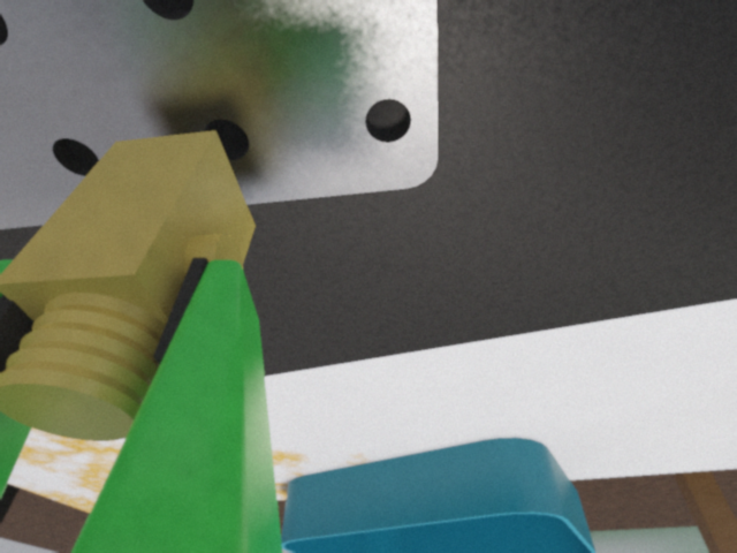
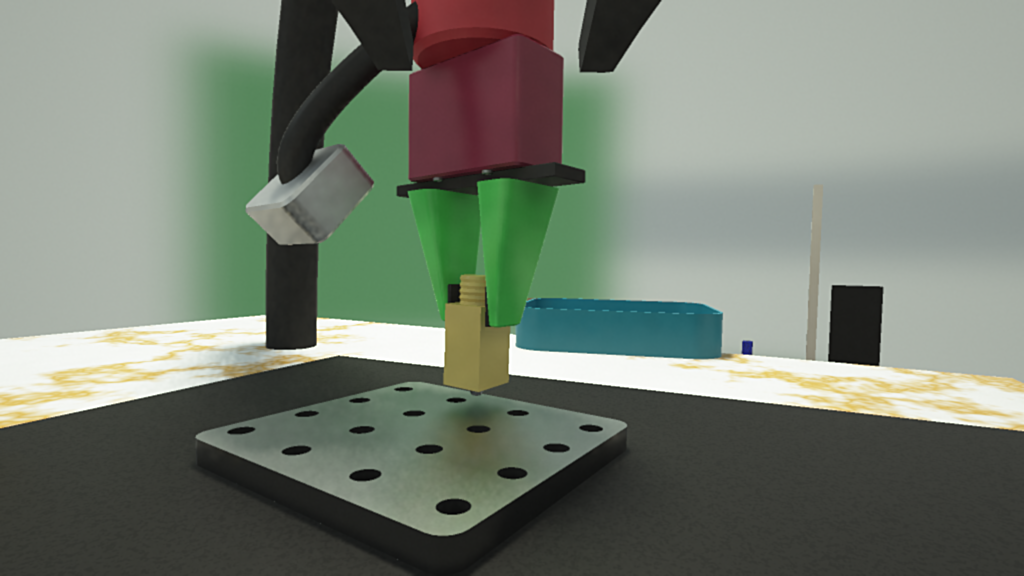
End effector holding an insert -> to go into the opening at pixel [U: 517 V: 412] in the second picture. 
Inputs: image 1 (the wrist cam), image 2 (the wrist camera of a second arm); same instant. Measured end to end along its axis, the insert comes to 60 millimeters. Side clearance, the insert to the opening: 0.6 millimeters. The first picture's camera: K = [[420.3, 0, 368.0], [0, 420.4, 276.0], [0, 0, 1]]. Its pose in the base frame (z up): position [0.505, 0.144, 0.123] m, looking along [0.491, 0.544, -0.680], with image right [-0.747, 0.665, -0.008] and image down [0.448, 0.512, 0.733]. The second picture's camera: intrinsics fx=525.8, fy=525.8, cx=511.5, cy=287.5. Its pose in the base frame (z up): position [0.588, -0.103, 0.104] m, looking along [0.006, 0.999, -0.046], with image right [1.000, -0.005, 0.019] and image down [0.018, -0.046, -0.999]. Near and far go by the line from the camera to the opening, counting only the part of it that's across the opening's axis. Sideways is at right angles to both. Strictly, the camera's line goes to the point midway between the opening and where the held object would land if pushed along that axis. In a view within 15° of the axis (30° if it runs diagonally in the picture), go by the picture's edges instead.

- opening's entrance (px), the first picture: [76, 157]
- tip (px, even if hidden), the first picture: [199, 172]
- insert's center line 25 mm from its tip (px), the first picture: [160, 244]
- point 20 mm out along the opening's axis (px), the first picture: [30, 210]
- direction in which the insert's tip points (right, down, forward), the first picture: [0.03, -0.73, 0.68]
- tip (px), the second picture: [476, 394]
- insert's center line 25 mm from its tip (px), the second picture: [477, 345]
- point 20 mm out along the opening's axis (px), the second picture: [518, 370]
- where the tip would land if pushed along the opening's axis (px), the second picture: [476, 400]
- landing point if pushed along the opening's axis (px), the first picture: [202, 165]
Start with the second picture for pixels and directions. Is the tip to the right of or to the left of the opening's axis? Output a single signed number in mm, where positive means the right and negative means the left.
-20.2
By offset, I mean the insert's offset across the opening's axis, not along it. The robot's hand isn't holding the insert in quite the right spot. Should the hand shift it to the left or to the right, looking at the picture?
It should shift it to the right.
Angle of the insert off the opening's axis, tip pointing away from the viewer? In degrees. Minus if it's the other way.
+1
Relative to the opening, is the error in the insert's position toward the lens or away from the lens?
Away from the lens
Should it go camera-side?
Yes.
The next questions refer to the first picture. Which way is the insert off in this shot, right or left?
It's off to the right.
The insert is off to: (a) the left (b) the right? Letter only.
b
